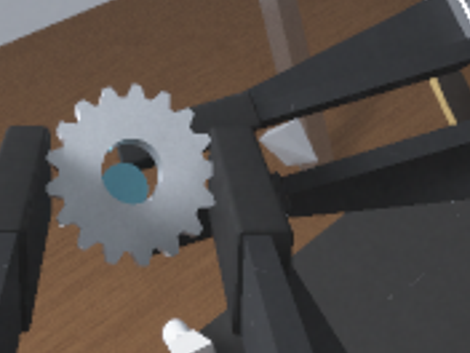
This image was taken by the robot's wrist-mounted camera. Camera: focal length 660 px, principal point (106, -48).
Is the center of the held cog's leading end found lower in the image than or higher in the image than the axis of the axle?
higher
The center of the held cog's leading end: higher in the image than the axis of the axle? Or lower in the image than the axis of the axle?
higher
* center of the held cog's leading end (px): (128, 174)
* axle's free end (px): (123, 188)
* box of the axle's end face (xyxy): [99, 163, 147, 214]
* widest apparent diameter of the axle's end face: 52 px
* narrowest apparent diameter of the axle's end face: 49 px
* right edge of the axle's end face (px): (147, 188)
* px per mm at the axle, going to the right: 4.8
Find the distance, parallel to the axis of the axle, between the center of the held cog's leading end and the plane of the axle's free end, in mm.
Can't tell exactly when looking along the axis: about 0 to 14 mm. A side view would settle it.
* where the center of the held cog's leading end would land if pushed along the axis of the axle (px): (128, 175)
